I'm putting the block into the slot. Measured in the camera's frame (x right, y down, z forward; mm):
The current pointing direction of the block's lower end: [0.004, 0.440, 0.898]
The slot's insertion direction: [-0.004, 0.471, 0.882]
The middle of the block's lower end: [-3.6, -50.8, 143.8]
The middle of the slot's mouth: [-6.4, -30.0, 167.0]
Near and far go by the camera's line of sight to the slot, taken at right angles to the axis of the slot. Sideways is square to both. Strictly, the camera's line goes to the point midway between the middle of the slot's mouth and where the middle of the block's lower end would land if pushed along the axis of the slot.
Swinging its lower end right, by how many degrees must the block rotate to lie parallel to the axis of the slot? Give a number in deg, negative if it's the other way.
-0.5

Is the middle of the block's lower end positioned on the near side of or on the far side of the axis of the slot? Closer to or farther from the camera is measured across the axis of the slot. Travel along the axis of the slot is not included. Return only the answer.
Far side

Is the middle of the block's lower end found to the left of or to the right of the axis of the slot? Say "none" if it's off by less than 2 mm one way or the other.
Right

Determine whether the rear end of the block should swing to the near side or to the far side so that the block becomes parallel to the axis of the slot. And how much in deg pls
Far side, 2.0 degrees
